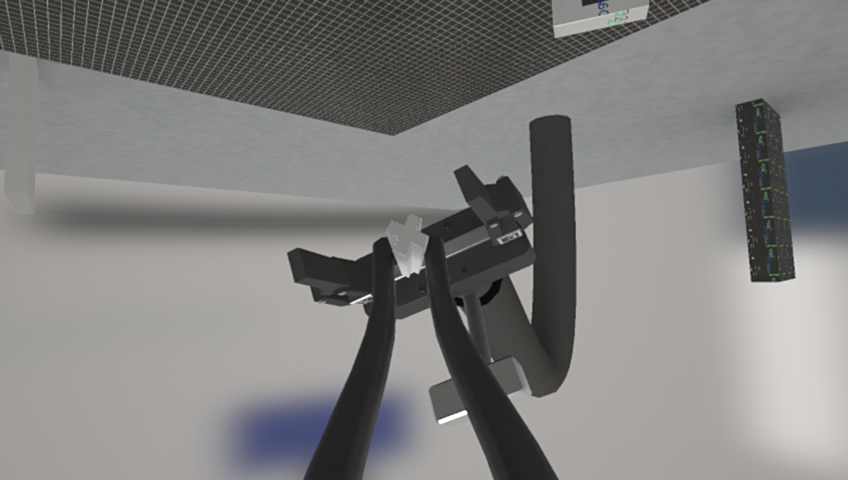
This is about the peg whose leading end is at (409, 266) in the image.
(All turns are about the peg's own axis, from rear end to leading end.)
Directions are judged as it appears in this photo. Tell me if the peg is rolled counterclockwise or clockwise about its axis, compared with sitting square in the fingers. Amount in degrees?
Clockwise, 29°
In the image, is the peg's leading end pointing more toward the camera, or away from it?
Away
